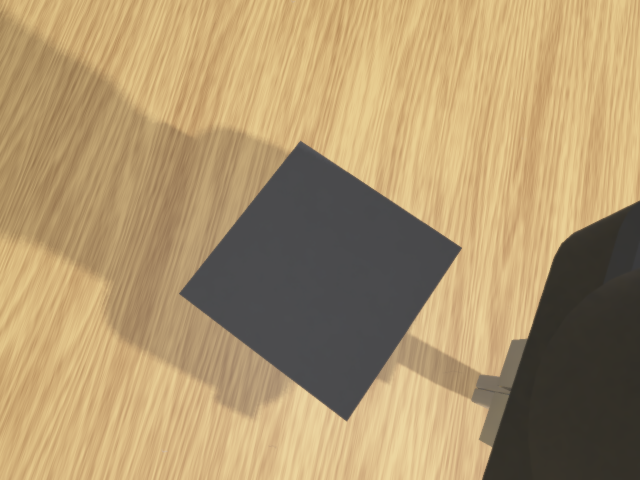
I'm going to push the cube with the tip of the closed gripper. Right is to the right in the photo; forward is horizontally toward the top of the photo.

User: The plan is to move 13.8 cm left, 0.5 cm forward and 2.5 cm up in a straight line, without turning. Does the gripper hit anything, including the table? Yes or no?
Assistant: Yes
